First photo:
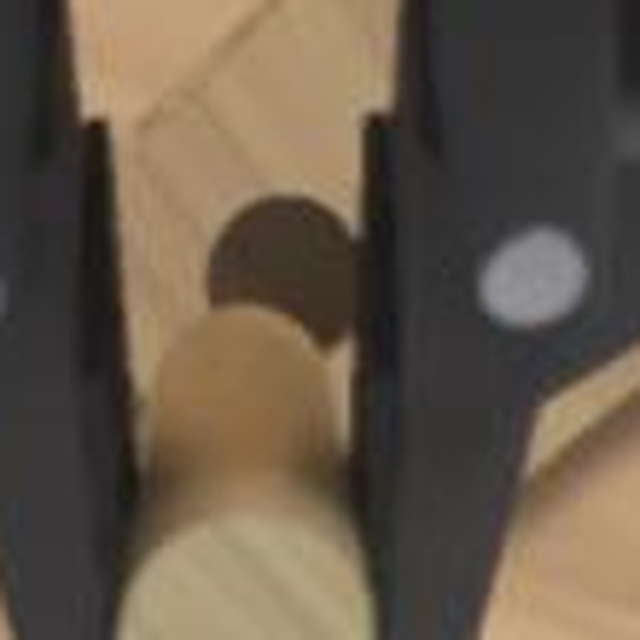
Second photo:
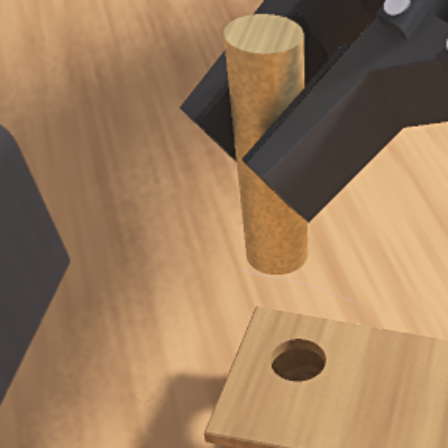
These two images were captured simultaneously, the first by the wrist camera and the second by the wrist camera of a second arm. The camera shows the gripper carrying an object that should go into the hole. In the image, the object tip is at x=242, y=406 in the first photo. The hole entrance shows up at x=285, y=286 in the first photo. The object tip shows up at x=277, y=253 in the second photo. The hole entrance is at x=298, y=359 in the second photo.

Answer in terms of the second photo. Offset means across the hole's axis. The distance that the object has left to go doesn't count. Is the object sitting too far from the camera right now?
Yes

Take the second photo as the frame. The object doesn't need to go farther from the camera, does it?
No, it doesn't.

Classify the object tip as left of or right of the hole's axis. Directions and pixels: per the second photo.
left

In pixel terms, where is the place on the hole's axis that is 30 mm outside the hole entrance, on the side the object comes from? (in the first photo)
x=294, y=371

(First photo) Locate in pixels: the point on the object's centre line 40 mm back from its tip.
x=245, y=586

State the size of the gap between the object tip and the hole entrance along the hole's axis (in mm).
33.2 mm

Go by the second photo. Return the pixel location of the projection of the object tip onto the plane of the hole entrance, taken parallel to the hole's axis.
x=283, y=353

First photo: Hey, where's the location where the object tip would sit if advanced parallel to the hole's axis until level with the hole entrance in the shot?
x=240, y=308

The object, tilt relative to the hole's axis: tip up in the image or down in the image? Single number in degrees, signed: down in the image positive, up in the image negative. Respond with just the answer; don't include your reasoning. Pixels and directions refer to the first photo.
0.0
